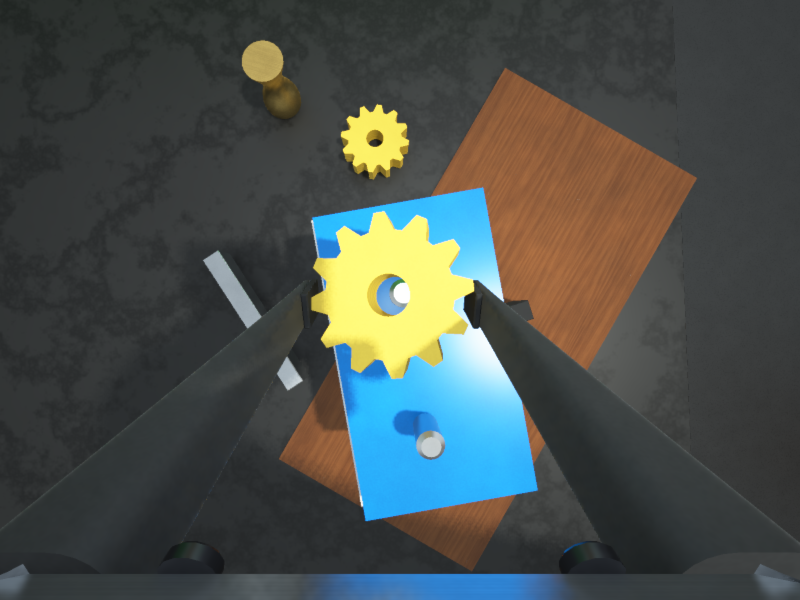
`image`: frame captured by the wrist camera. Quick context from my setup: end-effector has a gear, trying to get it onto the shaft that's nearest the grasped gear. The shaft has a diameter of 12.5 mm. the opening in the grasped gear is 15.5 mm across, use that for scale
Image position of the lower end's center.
[394, 296]
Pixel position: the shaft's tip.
[403, 292]
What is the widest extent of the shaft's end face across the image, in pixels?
20 px
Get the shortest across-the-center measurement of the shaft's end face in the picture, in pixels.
20 px
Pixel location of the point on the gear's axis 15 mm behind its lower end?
[388, 295]
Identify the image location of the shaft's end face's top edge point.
[403, 283]
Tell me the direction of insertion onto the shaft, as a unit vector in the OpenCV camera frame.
[0.00, 0.01, 1.00]
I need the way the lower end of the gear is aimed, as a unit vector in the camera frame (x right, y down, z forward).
[0.16, 0.00, 0.99]
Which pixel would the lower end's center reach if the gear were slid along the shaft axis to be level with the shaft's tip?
[394, 296]
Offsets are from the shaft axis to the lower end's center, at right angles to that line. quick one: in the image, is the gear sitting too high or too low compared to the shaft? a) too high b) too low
b
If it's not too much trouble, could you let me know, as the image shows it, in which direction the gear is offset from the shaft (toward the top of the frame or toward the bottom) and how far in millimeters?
Toward the bottom of the frame, 1.5 mm
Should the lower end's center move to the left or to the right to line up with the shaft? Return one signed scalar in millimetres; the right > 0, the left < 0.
+3.8
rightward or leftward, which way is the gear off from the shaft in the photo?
leftward
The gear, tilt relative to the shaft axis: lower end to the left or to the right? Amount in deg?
right, 9°
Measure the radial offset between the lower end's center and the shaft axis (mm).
4.1 mm
